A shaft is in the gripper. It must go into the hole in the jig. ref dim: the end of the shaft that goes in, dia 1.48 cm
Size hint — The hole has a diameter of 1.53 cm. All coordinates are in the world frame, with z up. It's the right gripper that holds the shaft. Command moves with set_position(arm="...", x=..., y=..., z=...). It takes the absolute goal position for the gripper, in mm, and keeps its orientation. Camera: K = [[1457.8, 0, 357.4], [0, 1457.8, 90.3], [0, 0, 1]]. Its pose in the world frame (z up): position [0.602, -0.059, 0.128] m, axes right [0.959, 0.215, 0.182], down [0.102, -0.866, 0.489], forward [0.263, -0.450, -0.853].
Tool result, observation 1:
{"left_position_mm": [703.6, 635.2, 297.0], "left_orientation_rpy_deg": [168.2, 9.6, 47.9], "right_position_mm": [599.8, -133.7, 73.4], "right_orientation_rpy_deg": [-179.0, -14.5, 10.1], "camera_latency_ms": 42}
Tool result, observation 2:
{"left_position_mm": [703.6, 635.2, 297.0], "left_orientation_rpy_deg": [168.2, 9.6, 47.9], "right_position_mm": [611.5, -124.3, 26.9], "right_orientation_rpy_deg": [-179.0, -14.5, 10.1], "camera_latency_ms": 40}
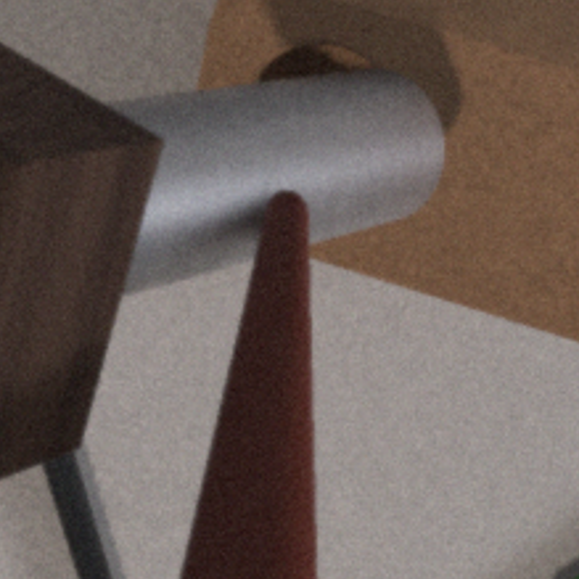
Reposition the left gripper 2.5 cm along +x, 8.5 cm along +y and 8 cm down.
set_position(arm="left", x=728.6, y=720.2, z=217.0)
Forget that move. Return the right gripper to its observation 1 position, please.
set_position(arm="right", x=599.8, y=-133.7, z=73.4)
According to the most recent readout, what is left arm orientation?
[168.2, 9.6, 47.9]
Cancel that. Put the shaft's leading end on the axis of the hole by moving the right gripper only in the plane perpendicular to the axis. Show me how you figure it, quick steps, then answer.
Now at [611.5, -124.3, 26.9]
Move by [-5.9, -1.0, -2.5]
x: 611.5 - 5.9 = 605.6
y: -124.3 - 1.0 = -125.3
z: 26.9 - 2.5 = 24.4
Answer: set_position(arm="right", x=605.6, y=-125.3, z=24.4)
